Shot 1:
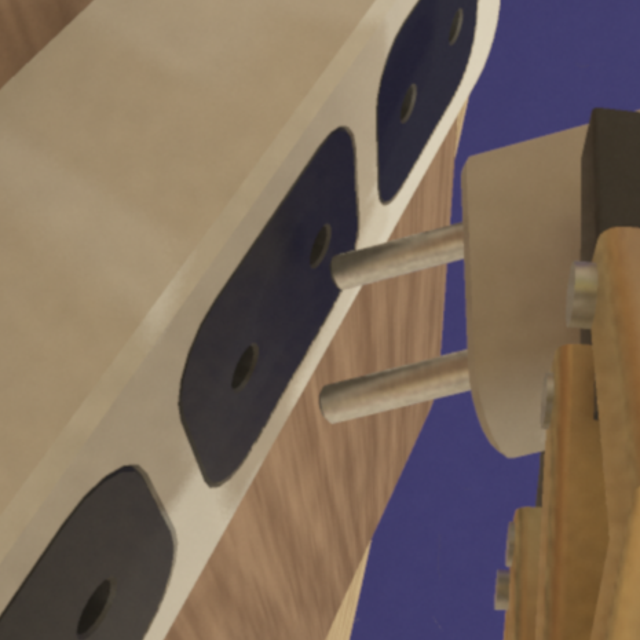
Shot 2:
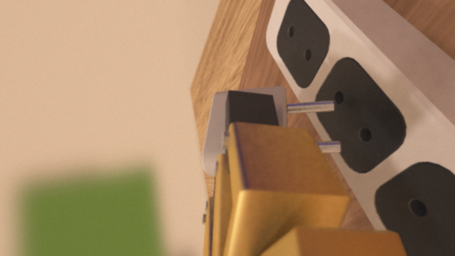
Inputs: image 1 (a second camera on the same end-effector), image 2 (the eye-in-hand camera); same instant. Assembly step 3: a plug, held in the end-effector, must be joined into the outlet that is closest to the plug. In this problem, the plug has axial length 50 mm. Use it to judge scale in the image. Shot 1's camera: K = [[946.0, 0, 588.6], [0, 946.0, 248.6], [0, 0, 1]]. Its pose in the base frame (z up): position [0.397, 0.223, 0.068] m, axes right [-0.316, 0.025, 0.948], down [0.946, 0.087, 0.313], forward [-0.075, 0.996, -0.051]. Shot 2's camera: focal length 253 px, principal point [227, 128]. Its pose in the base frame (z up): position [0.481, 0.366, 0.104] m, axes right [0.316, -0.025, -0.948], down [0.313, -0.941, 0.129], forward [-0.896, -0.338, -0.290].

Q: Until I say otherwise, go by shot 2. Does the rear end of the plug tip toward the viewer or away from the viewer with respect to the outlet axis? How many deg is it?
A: 32° away
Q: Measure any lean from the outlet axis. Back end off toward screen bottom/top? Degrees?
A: Toward screen top, 6°
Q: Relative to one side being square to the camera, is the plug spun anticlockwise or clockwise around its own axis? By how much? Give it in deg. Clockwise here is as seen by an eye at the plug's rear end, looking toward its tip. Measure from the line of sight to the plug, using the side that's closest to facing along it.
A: 35° anticlockwise
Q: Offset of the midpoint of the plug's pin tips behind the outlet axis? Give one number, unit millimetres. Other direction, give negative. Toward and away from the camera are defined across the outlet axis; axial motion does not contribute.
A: -0.4
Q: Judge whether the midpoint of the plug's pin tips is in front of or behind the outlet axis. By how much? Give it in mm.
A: 0.4 mm in front
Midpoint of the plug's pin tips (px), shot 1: [331, 335]
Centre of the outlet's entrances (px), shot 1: [284, 304]
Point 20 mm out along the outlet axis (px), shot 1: [441, 357]
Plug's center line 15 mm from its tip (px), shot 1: [452, 304]
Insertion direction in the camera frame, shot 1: [-0.95, -0.31, 0.05]
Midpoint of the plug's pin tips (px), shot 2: [337, 125]
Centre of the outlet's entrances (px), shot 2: [350, 115]
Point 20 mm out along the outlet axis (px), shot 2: [306, 121]
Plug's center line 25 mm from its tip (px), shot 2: [271, 128]
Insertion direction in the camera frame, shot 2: [0.95, -0.13, 0.29]
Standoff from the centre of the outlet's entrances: 7.3 mm
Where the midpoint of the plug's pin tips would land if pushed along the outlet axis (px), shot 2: [352, 122]
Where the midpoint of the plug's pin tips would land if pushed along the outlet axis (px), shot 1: [272, 316]
